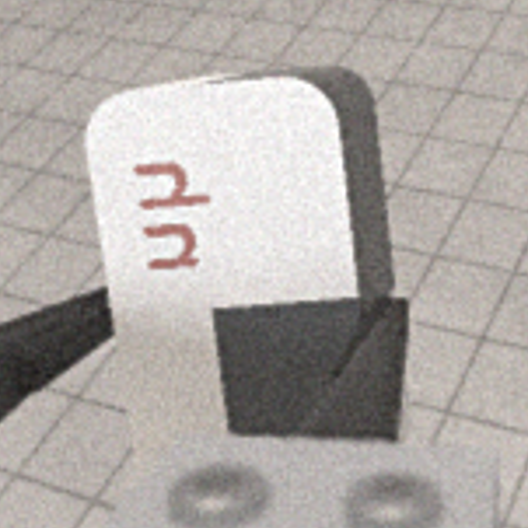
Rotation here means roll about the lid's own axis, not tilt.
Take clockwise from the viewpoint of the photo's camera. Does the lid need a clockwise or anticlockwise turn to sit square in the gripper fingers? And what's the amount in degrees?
7.0 deg clockwise
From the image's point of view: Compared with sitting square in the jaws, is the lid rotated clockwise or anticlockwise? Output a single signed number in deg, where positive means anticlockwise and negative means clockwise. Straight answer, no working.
7.0
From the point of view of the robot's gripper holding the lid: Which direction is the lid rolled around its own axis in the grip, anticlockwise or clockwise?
Anticlockwise
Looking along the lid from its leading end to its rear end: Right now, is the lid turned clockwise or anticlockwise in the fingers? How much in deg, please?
7.0 deg clockwise
